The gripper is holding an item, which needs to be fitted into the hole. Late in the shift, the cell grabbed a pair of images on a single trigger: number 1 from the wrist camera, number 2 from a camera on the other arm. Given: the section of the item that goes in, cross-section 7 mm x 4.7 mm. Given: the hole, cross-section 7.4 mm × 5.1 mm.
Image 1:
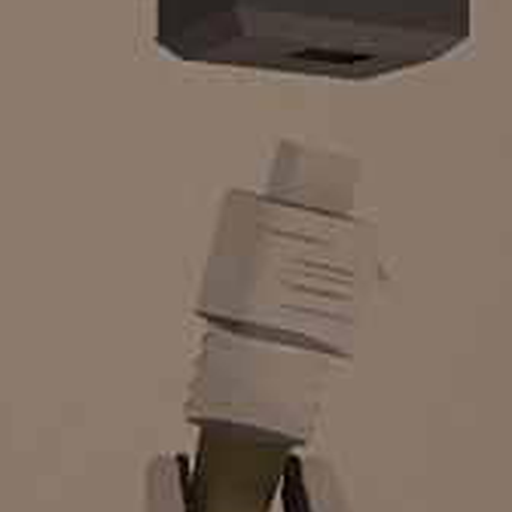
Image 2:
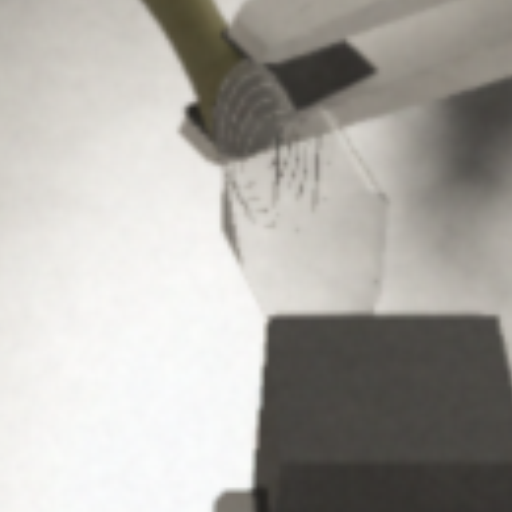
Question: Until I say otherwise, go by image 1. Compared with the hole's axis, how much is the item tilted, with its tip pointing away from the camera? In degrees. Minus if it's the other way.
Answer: -8
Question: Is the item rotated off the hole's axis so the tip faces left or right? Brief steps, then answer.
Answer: Tip at (320, 150)
30 mm back along its center line: (244, 443)
If it were straight, that would be at (315, 462)
The difference has a component of 72.9 px left
At about 10.48 px/mm, that's 72.9 / 10.48 = 7.0 mm
Its rear end leans asin(7.0 / 30) = 13° that way, so its tip points right
Answer: Right
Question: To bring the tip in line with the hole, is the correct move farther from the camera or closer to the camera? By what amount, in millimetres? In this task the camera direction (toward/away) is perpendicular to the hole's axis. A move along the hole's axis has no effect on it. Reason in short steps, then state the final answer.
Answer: Image 1: tip at (320, 150), hole at (329, 56)
Image 2: tip at (349, 303), hole at (393, 390)
Let g be the gap along the axis, d the offset away from image 1's camera, and s the offset to the right in image 1
s ≈ -0.7 mm
In image 1 it looks 9.2 mm out along the axis: 0.98 g + 0.2 d = 9.2
In image 2 it looks -2.5 mm across the axis (right is positive): -0.74 d + 0.67 s = -2.5
Solving: g = 8.8 mm, d = 2.7 mm
Answer: Closer, 2.7 mm
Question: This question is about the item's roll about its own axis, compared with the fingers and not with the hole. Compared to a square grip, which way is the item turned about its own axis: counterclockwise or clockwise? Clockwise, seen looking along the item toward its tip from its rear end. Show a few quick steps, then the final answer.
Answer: Across its tip, its midline runs from (289, 142) to (350, 157)
Square in the fingers, that would run from (286, 141) to (354, 158)
So it's rolled about 17° clockwise
Answer: Clockwise
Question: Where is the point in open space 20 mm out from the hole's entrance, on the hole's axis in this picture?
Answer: (326, 262)
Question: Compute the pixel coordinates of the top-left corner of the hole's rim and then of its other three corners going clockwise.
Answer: (282, 57), (308, 47), (376, 56), (348, 64)
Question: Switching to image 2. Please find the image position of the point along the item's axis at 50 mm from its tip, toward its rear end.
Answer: (185, 9)
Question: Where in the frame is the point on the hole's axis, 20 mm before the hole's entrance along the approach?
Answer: (364, 216)
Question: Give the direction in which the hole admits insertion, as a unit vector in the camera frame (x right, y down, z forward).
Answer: [0.00, 0.64, -0.77]
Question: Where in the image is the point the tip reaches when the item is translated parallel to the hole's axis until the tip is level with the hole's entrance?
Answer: (361, 384)
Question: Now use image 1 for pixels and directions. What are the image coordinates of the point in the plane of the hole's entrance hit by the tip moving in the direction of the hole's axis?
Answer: (321, 61)
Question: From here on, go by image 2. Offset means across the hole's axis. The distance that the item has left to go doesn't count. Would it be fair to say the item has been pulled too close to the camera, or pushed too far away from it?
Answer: pulled
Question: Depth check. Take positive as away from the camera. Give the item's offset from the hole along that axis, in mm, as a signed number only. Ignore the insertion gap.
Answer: -1.3
